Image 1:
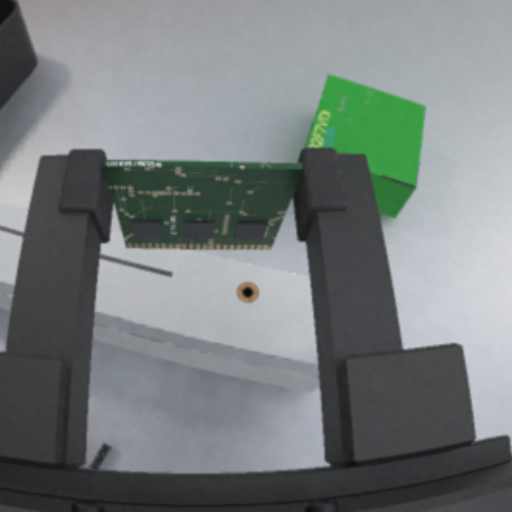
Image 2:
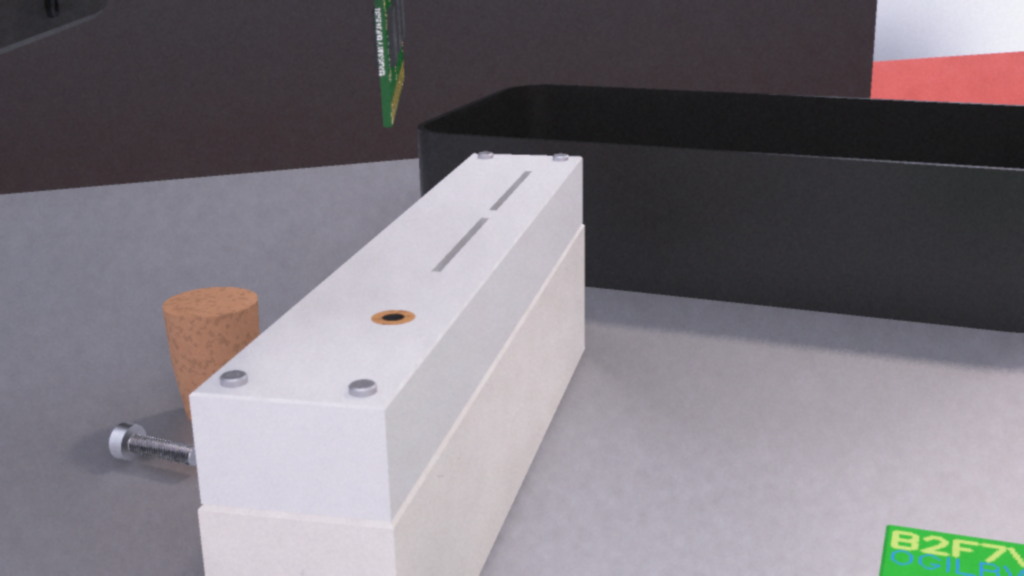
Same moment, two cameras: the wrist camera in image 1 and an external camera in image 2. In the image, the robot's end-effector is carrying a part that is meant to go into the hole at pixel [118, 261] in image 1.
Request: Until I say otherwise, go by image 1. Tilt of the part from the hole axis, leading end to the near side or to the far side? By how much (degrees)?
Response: 1 degree to the far side

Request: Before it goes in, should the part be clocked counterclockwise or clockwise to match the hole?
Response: clockwise

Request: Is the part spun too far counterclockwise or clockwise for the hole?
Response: Counterclockwise

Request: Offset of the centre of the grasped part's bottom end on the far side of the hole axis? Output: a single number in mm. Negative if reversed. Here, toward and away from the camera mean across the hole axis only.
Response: -20.2
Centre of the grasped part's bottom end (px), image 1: (198, 247)
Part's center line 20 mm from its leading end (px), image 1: (200, 216)
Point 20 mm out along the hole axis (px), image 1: (108, 238)
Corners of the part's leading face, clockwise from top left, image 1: (127, 243), (269, 245), (270, 250), (127, 248)
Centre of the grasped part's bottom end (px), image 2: (394, 101)
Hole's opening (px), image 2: (462, 242)
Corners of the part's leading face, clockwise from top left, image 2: (396, 79), (404, 78), (392, 127), (383, 127)
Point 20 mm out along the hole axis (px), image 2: (459, 157)
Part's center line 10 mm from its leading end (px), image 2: (391, 49)
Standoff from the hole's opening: 38.4 mm
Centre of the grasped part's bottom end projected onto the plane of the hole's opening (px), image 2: (404, 288)
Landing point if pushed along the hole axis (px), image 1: (201, 289)
